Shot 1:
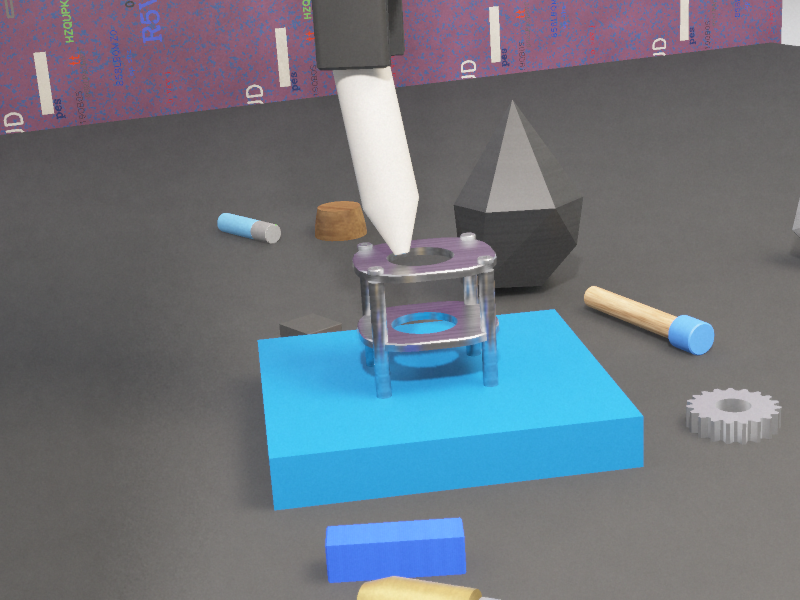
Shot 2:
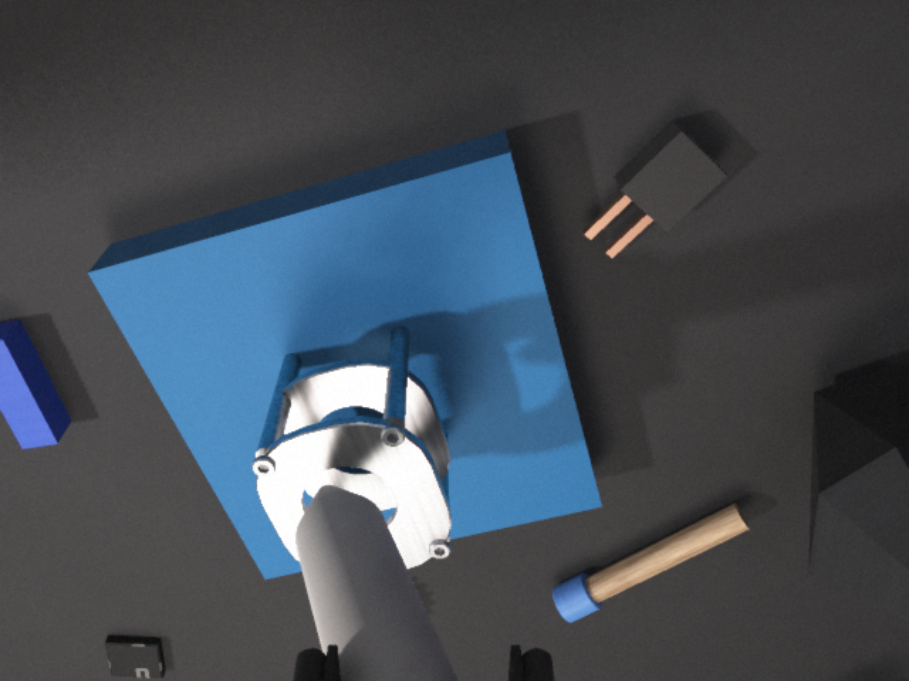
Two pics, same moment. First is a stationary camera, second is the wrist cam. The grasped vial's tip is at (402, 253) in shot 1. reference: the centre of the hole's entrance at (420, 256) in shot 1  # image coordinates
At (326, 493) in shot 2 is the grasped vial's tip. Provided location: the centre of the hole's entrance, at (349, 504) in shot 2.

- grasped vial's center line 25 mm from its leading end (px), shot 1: (385, 178)
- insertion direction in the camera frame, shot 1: [0.06, 0.95, 0.30]
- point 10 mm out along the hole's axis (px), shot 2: (345, 535)
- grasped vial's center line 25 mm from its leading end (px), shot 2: (348, 555)
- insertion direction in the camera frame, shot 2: [0.00, -0.52, 0.85]
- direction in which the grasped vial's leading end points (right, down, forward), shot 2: [-0.29, -0.31, 0.90]
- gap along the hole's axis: 2.3 mm
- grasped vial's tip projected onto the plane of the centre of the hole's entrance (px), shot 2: (327, 486)
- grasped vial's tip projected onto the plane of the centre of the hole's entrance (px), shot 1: (402, 260)
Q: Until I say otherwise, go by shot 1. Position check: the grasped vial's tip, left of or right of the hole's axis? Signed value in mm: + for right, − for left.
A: -5.9
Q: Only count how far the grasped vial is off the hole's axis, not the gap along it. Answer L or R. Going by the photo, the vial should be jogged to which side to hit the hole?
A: R
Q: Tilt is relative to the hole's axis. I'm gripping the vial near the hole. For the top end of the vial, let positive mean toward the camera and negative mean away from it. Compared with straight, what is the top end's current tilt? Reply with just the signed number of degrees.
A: -19
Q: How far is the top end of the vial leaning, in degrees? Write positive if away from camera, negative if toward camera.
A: +19°
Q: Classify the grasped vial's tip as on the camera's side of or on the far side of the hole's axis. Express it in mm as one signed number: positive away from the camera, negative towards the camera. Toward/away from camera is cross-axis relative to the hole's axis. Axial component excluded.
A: -3.7
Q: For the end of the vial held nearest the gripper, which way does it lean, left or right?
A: left
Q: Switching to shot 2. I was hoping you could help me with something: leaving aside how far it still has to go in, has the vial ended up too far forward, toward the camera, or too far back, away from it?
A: forward
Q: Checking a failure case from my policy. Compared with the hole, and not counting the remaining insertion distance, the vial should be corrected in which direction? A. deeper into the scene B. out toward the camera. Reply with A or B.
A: A
